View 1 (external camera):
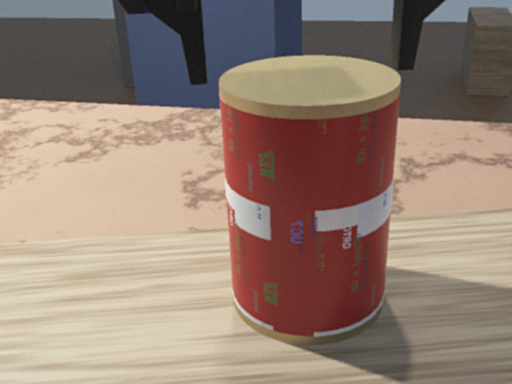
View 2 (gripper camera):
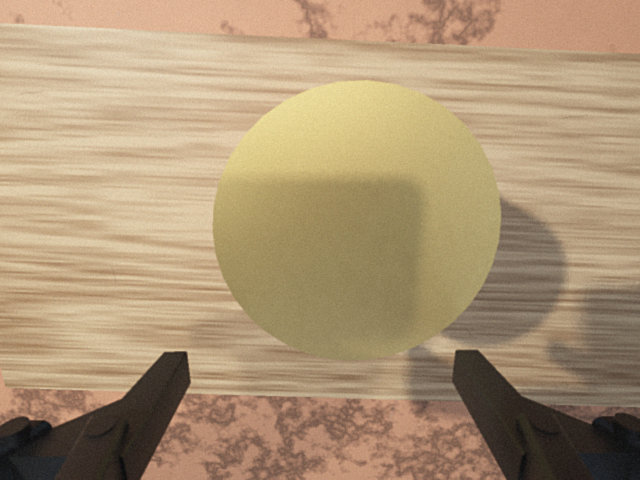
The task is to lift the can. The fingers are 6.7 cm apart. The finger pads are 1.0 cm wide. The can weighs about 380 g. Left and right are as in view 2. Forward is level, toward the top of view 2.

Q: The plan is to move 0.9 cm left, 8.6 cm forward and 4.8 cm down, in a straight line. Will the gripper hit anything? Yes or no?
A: Yes
